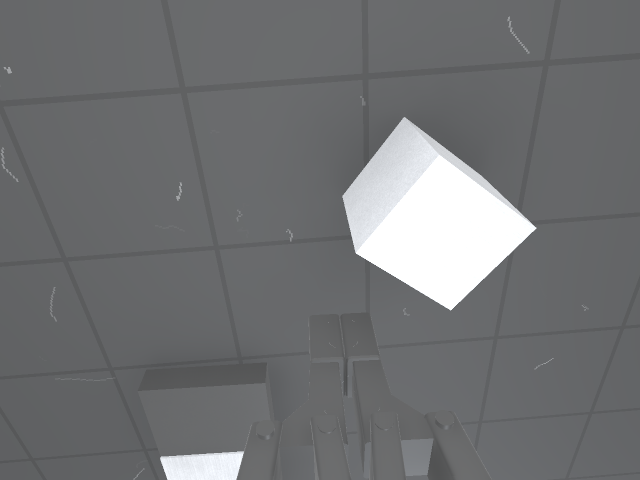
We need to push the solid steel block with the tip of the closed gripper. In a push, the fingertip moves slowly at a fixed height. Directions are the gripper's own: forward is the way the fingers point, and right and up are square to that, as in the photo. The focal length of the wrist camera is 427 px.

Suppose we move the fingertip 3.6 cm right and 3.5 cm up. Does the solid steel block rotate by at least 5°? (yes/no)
yes
